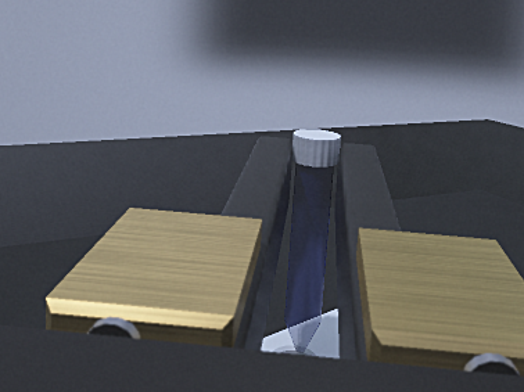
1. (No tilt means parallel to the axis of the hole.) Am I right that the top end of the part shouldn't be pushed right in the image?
Yes
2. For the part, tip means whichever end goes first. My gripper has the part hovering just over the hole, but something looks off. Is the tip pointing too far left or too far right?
Too far left.
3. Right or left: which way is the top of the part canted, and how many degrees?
Right, 1.7 degrees
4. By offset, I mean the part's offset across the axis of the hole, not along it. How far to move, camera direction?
1.5 mm toward the camera.
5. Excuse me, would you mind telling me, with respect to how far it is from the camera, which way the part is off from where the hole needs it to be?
Too far from the camera
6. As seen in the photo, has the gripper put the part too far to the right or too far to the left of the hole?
It has put it too far to the right.
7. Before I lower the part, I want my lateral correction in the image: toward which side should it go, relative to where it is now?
The left.
